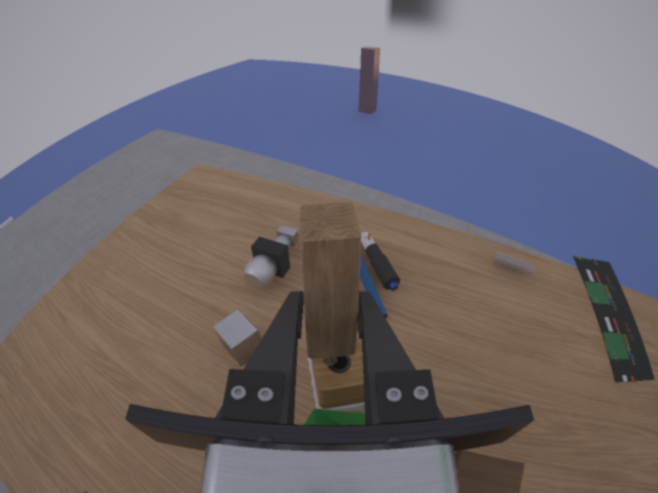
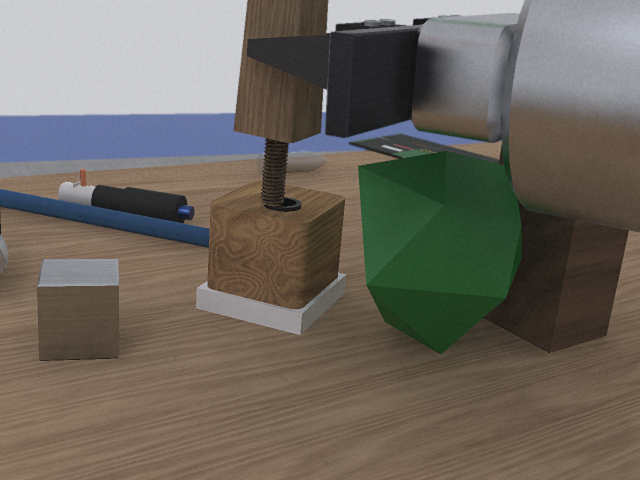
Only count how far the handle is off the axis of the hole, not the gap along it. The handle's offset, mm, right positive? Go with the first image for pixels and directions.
-5 mm
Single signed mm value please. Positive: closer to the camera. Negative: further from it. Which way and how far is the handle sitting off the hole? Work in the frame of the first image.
-1
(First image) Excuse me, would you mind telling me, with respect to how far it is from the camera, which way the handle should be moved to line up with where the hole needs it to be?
Nearer the camera
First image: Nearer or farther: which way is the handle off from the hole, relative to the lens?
Farther
